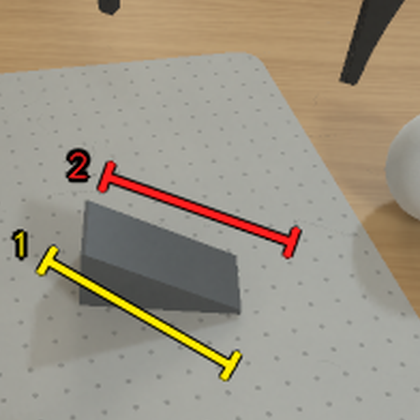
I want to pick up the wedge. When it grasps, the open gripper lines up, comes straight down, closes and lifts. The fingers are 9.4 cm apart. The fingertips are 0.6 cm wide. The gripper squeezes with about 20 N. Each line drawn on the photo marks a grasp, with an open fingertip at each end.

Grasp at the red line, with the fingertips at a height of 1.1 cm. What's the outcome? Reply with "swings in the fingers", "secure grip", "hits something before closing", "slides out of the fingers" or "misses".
misses
